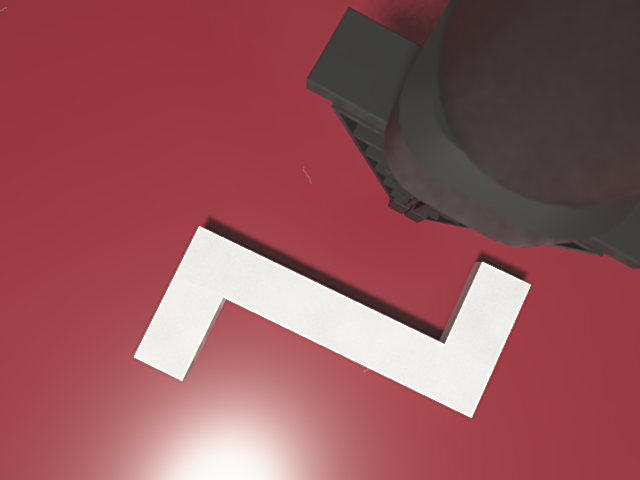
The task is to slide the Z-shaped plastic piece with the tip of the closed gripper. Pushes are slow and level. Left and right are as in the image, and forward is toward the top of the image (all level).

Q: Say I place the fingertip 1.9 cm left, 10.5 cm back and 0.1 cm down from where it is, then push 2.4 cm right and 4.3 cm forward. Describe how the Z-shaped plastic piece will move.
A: It slides, and turns counterclockwise by about 15° (seen from above).
